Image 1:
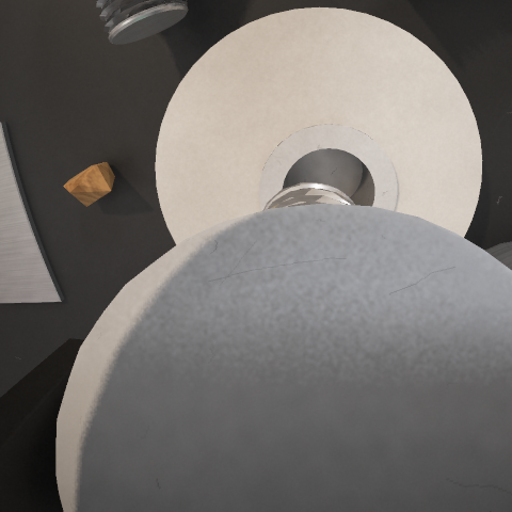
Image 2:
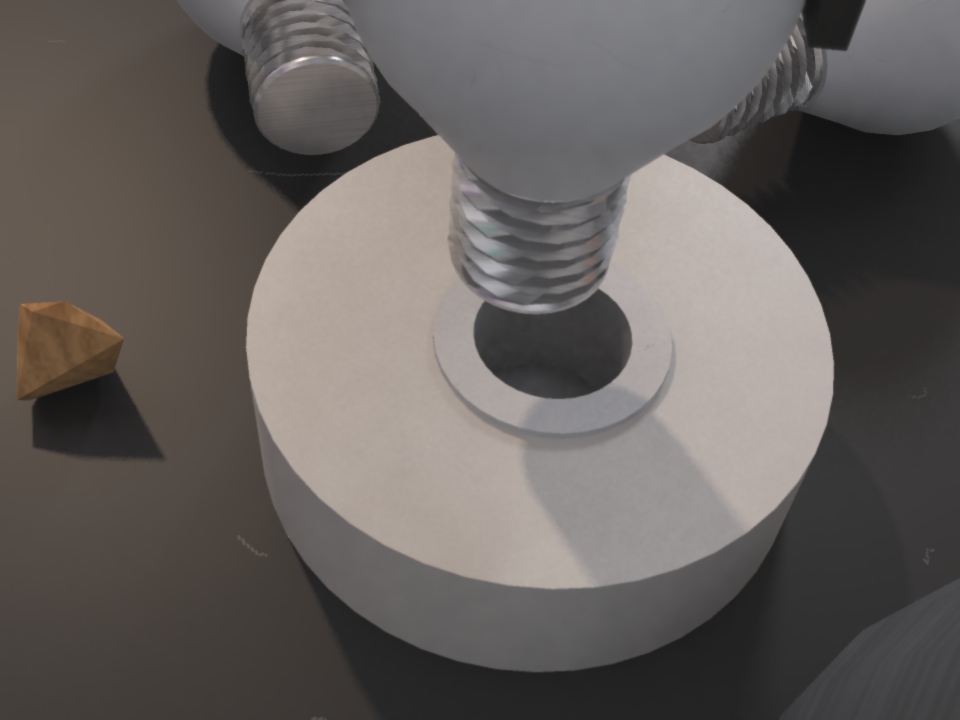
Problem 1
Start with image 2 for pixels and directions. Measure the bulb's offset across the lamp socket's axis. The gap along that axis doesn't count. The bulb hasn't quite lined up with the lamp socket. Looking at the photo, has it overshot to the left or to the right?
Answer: It has overshot to the left.

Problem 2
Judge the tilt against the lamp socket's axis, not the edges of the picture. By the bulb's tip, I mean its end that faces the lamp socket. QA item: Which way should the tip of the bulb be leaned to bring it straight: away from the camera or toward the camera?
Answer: The tip should be leaned 2° toward the camera.

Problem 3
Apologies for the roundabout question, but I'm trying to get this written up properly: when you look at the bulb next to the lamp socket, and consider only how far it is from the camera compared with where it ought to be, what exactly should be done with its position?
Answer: Move it farther from the camera

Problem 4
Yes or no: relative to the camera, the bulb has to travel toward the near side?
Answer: No
